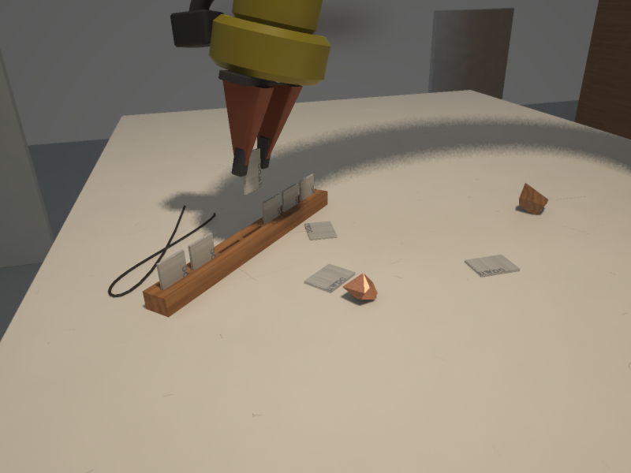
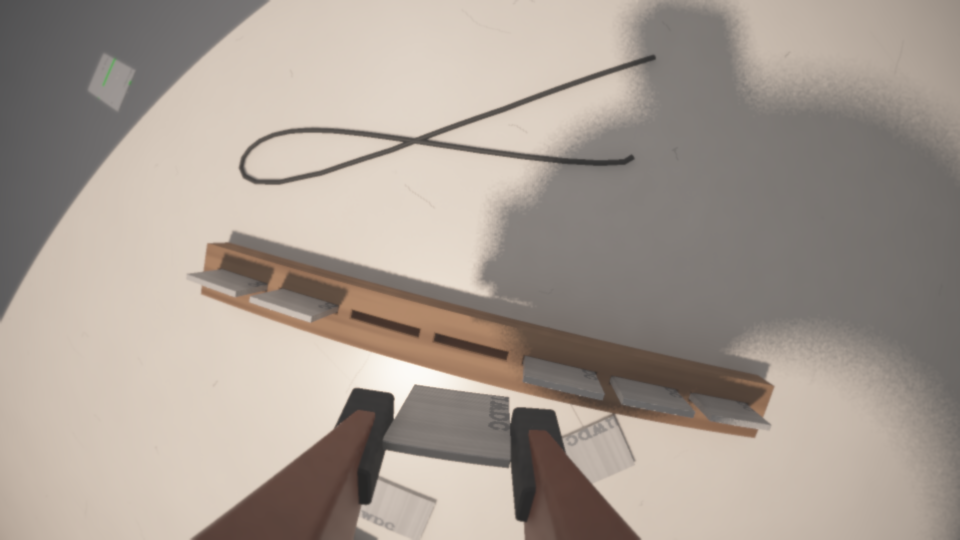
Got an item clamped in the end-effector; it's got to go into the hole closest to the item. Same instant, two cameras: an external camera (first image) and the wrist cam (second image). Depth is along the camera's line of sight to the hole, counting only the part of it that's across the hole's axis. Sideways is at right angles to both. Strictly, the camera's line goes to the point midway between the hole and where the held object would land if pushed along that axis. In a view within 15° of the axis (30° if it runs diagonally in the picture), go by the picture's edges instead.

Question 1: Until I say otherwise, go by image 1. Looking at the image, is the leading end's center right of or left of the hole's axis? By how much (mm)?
3.8 mm right
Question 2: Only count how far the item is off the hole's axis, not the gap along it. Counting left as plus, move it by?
3.8 mm
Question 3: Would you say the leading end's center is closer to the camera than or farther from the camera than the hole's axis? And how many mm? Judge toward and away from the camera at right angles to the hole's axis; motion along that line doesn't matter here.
0.7 mm farther
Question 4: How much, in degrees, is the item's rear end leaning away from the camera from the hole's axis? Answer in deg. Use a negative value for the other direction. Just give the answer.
+3
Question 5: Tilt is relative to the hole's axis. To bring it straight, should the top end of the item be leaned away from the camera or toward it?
Lean it 3 degrees toward the camera.
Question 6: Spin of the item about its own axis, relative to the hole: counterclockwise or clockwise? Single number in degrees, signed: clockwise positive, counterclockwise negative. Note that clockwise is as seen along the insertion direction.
-6
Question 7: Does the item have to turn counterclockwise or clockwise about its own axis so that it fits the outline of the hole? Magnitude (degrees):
6° clockwise
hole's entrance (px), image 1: (252, 231)
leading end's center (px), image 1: (253, 190)
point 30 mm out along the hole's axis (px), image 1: (248, 197)
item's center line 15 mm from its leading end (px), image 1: (252, 172)
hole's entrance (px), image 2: (470, 346)
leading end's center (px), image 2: (461, 394)
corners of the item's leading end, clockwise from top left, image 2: (414, 383), (509, 396), (508, 404), (413, 391)
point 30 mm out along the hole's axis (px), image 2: (455, 374)
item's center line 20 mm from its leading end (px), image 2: (452, 428)
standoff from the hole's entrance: 35.9 mm
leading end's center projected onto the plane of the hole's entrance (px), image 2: (477, 356)
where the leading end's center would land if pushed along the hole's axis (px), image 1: (256, 230)
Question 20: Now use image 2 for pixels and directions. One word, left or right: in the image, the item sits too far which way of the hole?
right
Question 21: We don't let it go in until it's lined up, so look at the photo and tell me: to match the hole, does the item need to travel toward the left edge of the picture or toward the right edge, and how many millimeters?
Toward the left edge, 3.4 mm
